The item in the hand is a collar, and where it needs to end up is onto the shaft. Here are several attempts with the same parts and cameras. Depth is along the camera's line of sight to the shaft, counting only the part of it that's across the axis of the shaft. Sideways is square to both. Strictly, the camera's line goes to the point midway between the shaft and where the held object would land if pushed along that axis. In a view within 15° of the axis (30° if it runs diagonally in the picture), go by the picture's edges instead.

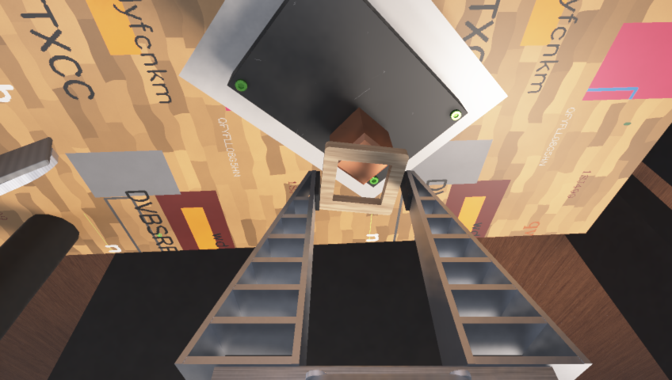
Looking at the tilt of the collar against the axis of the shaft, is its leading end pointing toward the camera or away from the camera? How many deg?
Away, 3°
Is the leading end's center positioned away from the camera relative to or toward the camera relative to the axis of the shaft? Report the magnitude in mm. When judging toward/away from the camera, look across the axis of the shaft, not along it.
Toward, 0.7 mm
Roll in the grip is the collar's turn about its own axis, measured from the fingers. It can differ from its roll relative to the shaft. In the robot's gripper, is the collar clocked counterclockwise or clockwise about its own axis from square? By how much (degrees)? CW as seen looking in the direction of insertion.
Clockwise, 7°
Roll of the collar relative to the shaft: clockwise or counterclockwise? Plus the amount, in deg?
Counterclockwise, 36°

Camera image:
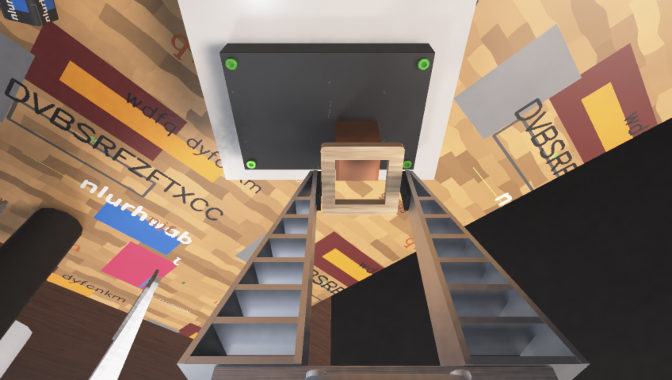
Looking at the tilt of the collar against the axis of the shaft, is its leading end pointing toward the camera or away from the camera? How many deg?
Away, 8°
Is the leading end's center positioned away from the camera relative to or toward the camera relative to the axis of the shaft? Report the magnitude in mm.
Toward, 4.5 mm
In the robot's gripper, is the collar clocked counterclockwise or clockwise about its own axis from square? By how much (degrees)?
0°
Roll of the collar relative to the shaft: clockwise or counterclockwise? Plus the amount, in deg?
0°

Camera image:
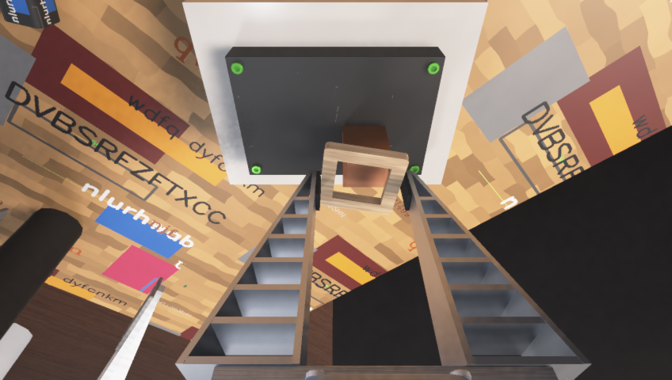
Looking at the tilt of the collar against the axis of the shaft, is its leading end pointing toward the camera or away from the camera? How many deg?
Toward, 5°
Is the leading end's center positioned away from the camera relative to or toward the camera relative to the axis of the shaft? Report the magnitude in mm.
Toward, 5.8 mm
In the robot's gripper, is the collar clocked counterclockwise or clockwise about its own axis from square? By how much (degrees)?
Clockwise, 6°
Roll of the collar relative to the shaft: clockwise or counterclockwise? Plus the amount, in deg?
Clockwise, 6°

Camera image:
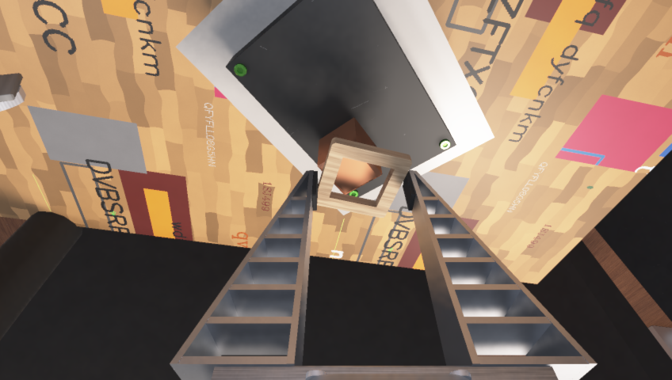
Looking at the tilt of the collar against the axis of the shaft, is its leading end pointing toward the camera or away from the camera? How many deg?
0°
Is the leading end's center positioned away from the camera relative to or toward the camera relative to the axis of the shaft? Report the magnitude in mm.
Toward, 1.4 mm
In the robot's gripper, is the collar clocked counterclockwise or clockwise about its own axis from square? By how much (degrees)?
Clockwise, 15°

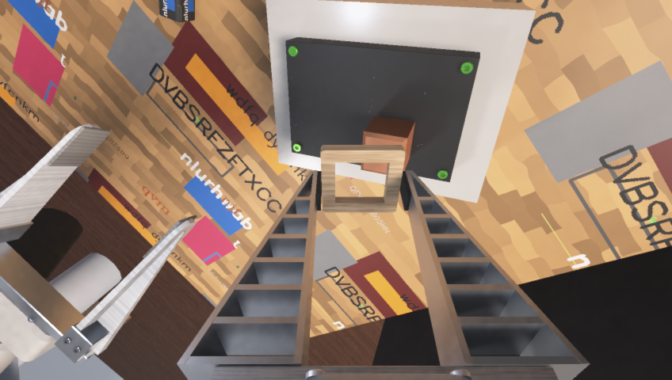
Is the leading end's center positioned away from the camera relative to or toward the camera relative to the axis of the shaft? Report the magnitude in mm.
Away, 1.9 mm
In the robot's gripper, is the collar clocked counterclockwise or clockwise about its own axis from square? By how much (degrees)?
0°
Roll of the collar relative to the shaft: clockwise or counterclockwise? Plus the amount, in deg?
0°

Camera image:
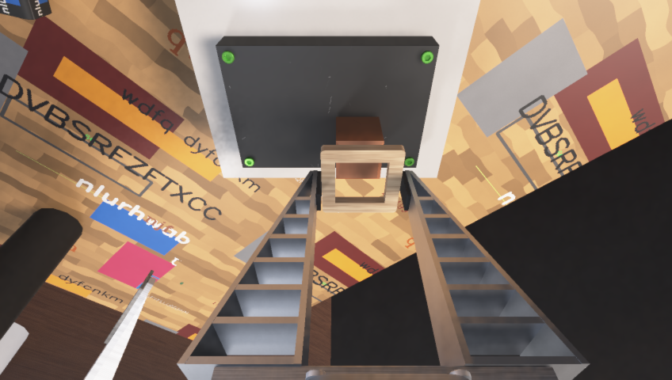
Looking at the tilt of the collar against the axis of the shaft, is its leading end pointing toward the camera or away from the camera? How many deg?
0°
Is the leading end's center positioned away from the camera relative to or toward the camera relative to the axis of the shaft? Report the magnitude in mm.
0.0 mm
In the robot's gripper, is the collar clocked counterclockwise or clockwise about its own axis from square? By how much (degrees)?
0°
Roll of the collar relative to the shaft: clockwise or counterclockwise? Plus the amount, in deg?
0°

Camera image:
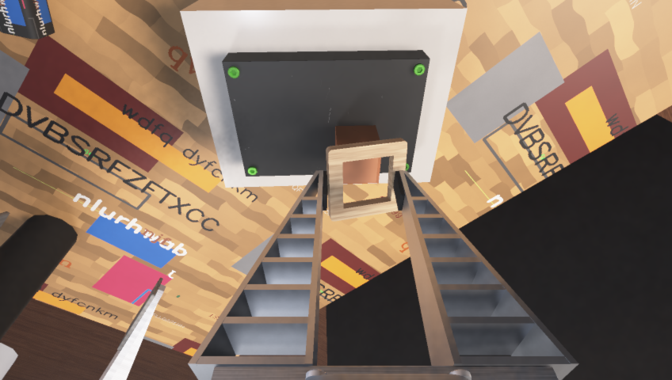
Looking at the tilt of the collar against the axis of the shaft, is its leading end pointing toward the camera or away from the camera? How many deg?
Away, 7°
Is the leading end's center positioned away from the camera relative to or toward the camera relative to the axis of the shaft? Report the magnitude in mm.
Toward, 7.8 mm
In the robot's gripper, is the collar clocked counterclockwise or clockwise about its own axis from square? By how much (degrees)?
Counterclockwise, 1°
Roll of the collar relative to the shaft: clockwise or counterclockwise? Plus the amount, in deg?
0°

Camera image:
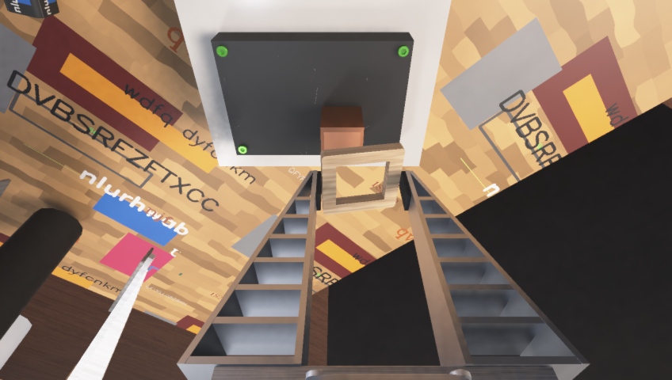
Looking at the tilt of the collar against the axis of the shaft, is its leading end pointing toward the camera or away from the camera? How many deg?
Toward, 5°
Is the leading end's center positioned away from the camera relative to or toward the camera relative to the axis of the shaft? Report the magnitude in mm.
Toward, 2.1 mm
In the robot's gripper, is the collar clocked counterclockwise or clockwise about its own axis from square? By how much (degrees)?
0°
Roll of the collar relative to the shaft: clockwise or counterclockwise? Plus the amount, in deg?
0°
